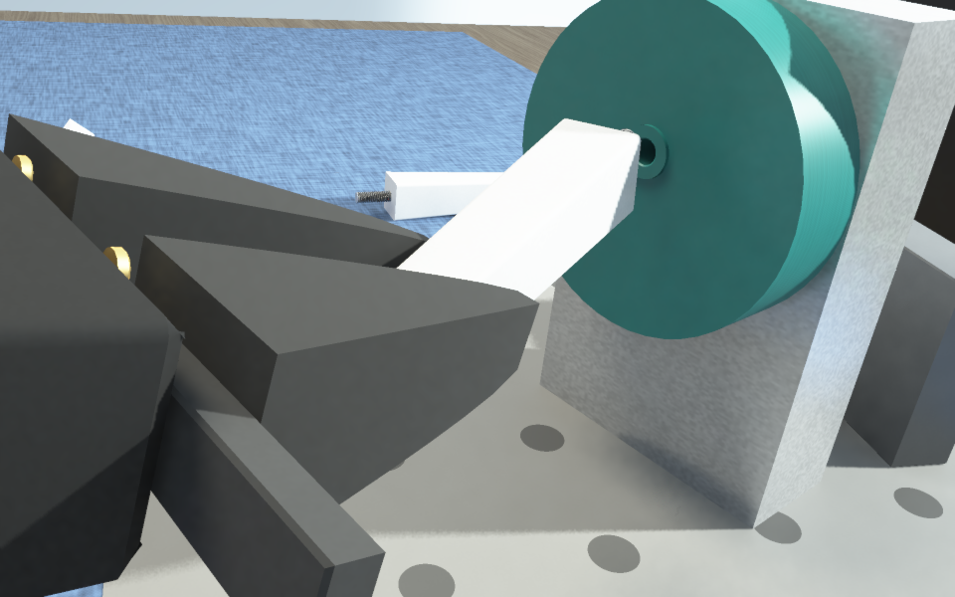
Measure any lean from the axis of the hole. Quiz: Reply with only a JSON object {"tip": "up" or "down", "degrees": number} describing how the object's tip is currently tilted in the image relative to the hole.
{"tip": "up", "degrees": 16}

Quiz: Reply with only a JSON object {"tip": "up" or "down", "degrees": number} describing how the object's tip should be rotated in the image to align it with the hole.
{"tip": "down", "degrees": 16}

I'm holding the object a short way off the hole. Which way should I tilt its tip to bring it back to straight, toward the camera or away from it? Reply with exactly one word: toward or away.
toward

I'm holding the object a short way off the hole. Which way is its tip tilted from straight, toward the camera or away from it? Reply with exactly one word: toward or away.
away

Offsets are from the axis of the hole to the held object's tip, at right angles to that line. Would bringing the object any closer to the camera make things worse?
Yes

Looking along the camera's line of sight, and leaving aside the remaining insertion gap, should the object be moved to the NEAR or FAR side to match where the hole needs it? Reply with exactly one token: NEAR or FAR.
FAR

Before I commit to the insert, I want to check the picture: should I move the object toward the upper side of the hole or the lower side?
Move it toward the lower side in the picture.

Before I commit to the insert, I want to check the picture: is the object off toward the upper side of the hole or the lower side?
It's off toward the upper side in the picture.
